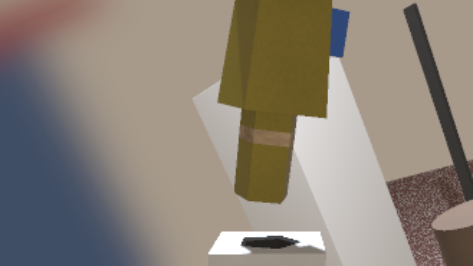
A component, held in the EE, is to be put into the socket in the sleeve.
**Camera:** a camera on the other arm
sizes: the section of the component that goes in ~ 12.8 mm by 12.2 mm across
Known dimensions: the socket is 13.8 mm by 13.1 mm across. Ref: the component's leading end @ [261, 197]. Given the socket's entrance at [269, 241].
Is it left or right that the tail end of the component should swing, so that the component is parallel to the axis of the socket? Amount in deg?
left, 7.2°
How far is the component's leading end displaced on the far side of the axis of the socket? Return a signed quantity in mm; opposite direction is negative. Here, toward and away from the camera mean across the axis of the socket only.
0.2
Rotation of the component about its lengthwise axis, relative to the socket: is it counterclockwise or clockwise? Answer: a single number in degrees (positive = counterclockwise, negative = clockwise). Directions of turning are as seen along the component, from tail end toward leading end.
27.9
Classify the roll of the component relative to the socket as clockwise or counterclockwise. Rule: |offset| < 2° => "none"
counterclockwise
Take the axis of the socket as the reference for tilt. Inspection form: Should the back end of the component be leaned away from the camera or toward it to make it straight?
The back end should be leaned 4.0° away from the camera.
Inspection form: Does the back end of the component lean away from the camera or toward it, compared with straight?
The back end leans 4.0° toward the camera.
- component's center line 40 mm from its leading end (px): [282, 6]
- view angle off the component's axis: 78.5°
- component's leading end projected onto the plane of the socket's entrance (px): [262, 241]
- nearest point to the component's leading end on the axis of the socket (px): [268, 197]
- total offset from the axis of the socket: 1.7 mm
